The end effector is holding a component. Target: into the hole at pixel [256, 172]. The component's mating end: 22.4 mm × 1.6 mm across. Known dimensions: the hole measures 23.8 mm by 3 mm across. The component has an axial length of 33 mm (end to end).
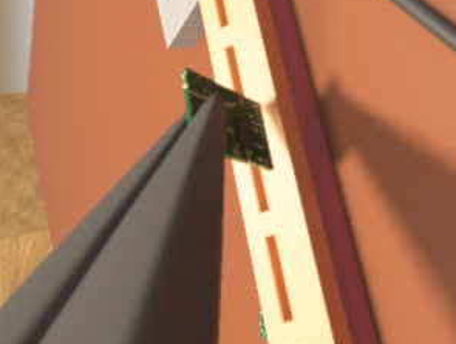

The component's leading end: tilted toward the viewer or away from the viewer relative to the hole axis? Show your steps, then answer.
Leading end at [265, 136]
30 mm back along its center line: [196, 109]
If it were straight, that would be at [205, 134]
The difference has a component of 11.7 px away from the viewer
At about 3.32 px/mm, that's 11.7 / 3.32 = 3.5 mm
Its tail end leans asin(3.5 / 30) = 7° that way, so its leading end points toward the viewer
Answer: Toward

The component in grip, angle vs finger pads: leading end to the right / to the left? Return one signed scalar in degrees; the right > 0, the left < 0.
+5

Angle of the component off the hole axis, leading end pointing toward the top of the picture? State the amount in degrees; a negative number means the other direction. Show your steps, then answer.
Leading end at [265, 136]
30 mm back along its center line: [196, 109]
If it were straight, that would be at [205, 134]
The difference has a component of 26.7 px toward the top of the picture
At about 4.0 px/mm, that's 26.7 / 4.0 = 6.7 mm
Its tail end leans asin(6.7 / 30) = 13° that way, so its leading end points toward the bottom of the picture
Answer: -13

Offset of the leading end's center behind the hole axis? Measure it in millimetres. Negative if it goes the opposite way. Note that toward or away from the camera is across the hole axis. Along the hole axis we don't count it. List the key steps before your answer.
Leading end at [265, 136], hole at [256, 172]
Gap along the axis ≈ 4.5 mm
Pushed straight in, it lands at [272, 136]
Its miss has a component of 16.7 px toward the viewer
Scale that way ≈ 2.82 px/mm
Offset = 16.7 / 2.82 = 5.9 mm
Answer: -5.9

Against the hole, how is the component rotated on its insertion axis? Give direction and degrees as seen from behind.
Anticlockwise 7°

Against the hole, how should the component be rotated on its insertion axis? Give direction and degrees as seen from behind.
Clockwise 7°
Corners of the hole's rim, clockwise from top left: [244, 137], [252, 134], [268, 210], [260, 212]
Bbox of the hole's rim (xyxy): [244, 134, 268, 212]
